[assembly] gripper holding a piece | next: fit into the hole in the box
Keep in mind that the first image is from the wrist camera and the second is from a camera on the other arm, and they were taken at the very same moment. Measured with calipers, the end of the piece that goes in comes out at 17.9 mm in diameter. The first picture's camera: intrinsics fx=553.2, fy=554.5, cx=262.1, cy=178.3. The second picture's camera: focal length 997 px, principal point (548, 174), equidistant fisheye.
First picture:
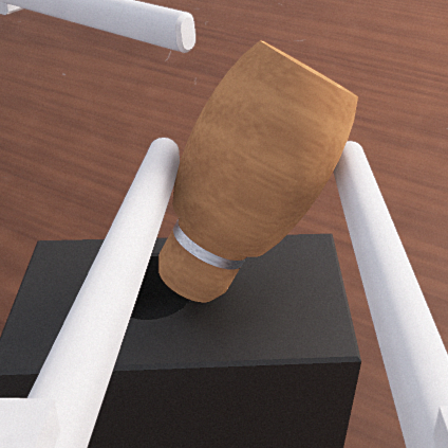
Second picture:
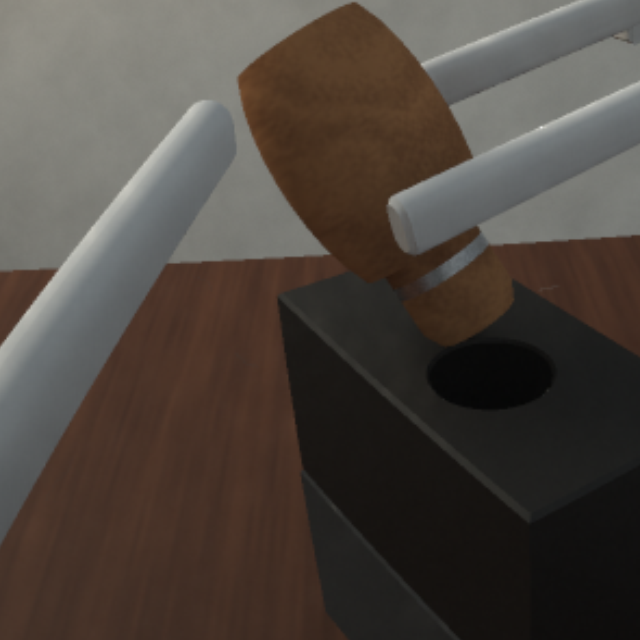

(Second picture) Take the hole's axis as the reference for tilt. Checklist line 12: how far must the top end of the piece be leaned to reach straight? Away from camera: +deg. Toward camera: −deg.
-16°
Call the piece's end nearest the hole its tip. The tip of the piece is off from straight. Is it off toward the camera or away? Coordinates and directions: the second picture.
toward
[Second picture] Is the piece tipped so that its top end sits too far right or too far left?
left
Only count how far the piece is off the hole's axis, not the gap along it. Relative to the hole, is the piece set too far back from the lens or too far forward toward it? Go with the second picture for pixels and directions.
Too far back from the lens, 9.1 mm.
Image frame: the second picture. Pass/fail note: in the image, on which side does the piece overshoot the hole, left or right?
Left
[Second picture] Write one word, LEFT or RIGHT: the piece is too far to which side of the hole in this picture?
LEFT
